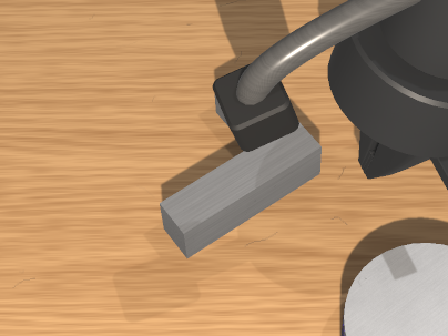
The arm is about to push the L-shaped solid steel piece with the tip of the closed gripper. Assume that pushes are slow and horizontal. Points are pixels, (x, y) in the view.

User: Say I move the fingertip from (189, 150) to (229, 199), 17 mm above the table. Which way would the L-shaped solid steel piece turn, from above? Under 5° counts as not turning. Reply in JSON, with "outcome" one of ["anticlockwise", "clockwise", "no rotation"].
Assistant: {"outcome": "anticlockwise"}
